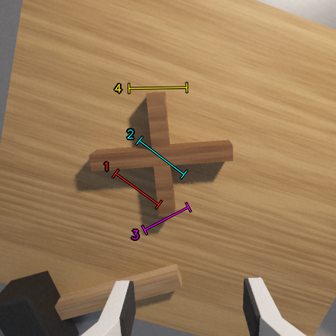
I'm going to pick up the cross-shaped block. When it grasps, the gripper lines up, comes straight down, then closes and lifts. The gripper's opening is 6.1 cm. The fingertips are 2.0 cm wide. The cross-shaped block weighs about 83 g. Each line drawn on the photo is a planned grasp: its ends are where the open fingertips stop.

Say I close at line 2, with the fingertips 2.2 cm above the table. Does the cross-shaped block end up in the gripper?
Yes
